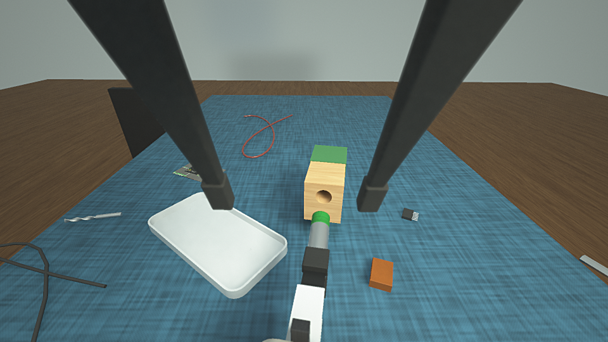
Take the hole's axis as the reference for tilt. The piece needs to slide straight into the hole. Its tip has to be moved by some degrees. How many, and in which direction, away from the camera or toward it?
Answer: 6.0 degrees, away from the camera.
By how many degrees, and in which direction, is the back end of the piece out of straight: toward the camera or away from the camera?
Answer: 6.0°, away from the camera
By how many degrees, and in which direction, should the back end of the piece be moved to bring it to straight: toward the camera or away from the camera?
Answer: 6.0°, toward the camera
